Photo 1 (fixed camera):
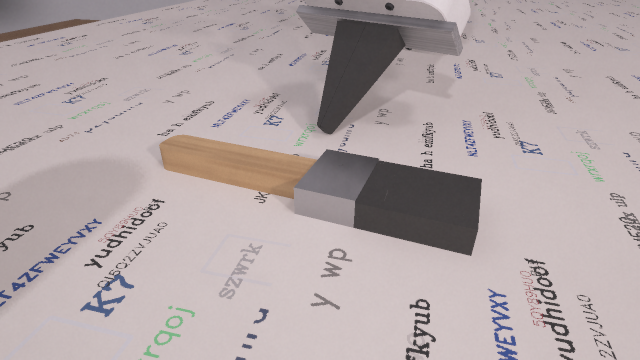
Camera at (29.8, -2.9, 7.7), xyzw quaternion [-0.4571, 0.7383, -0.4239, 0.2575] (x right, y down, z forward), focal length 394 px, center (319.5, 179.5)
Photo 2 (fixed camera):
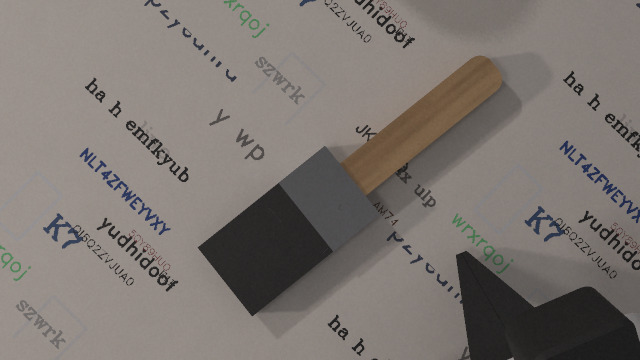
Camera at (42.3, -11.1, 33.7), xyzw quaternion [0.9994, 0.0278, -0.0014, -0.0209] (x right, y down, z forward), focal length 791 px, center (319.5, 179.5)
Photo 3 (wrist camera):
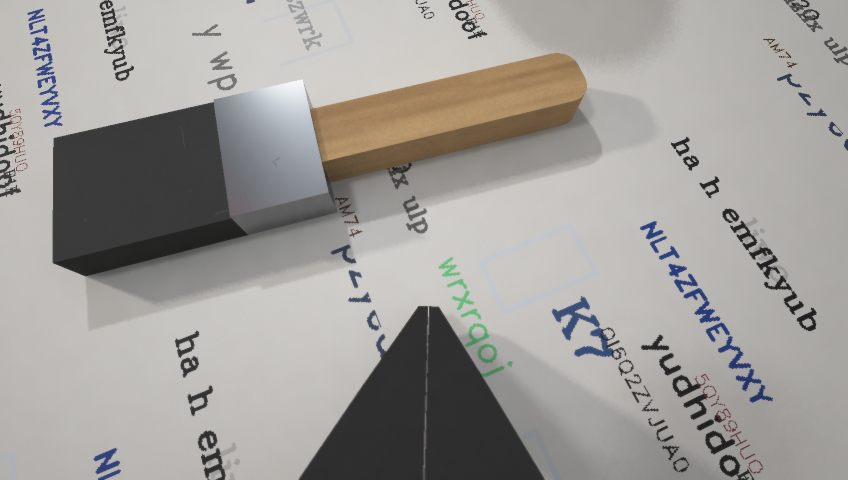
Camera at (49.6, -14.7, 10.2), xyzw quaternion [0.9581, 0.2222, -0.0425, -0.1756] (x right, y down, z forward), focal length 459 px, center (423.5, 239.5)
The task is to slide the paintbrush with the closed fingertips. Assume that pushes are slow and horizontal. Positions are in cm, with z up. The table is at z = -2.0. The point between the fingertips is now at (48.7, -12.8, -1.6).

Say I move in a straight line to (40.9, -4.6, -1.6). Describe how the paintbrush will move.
It slides, and turns counterclockwise by about 45° (seen from above).

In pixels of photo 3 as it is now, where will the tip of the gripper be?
(326, 6)

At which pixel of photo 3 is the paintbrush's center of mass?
(301, 150)

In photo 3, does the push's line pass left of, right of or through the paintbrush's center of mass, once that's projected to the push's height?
Right of it

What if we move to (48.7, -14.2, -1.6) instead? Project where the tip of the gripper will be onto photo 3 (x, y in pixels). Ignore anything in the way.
(401, 377)
